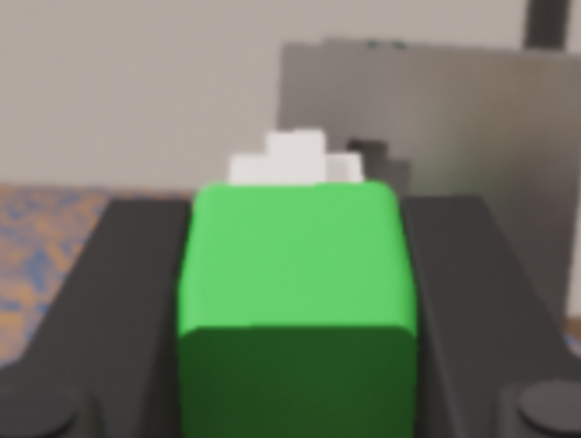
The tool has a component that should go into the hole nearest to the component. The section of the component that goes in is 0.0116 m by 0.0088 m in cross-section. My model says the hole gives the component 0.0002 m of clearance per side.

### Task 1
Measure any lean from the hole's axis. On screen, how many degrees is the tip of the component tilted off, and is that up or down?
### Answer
18°, up
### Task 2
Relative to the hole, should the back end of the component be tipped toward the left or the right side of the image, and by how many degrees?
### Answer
Toward the left side, 11 degrees
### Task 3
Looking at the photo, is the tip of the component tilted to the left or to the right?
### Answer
To the left.
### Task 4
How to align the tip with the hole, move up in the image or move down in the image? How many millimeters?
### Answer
down, 3 mm
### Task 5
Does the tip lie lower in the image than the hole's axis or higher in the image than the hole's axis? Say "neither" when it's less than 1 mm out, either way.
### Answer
higher
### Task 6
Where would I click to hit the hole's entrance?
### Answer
[364, 183]
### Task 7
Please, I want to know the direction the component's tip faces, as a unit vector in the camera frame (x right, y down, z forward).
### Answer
[-0.02, -0.48, 0.88]
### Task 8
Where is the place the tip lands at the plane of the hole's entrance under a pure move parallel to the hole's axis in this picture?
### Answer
[363, 160]
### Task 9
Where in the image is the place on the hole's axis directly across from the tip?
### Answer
[297, 219]
